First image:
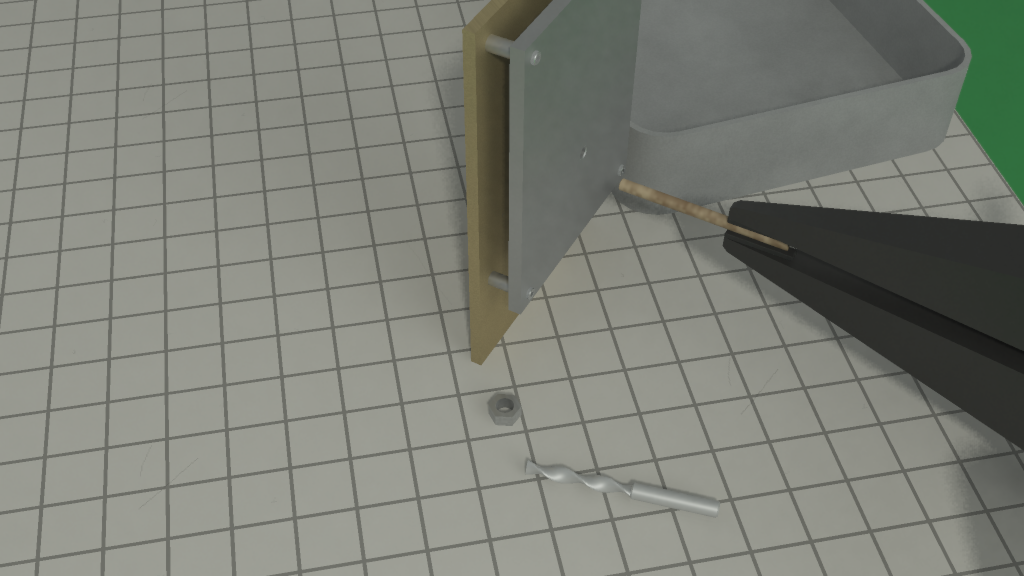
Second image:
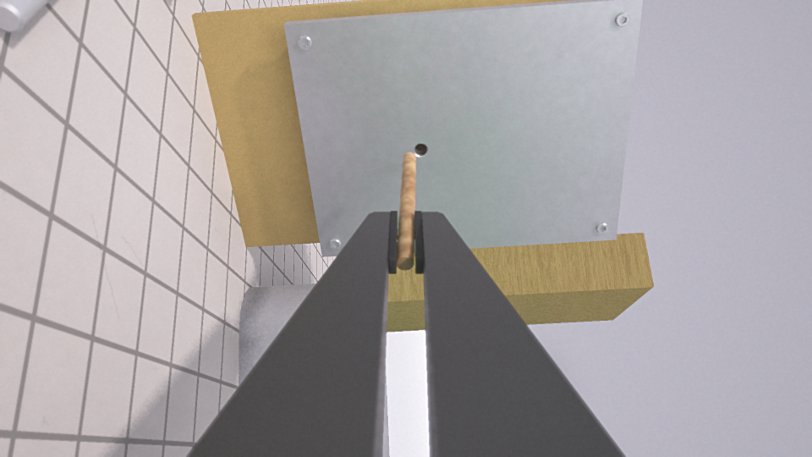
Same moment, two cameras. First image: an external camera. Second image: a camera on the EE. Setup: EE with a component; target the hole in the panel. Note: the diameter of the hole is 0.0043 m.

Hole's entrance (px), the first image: [583, 152]
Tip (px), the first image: [620, 183]
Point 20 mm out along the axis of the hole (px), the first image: [638, 172]
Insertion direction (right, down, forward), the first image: [-0.88, -0.35, 0.33]
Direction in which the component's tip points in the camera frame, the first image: [-0.88, -0.36, 0.31]
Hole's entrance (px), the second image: [420, 150]
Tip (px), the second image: [409, 158]
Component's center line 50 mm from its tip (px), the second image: [405, 245]
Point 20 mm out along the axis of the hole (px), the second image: [421, 175]
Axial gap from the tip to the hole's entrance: 16 mm
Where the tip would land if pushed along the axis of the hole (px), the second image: [409, 138]
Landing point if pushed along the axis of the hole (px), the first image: [577, 168]
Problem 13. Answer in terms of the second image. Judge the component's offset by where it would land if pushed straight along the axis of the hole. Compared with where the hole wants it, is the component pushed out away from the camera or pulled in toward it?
Pulled in
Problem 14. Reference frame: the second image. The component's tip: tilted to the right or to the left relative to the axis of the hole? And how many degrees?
Right, 1°
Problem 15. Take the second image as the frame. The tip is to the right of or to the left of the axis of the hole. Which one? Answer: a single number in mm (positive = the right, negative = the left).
-4
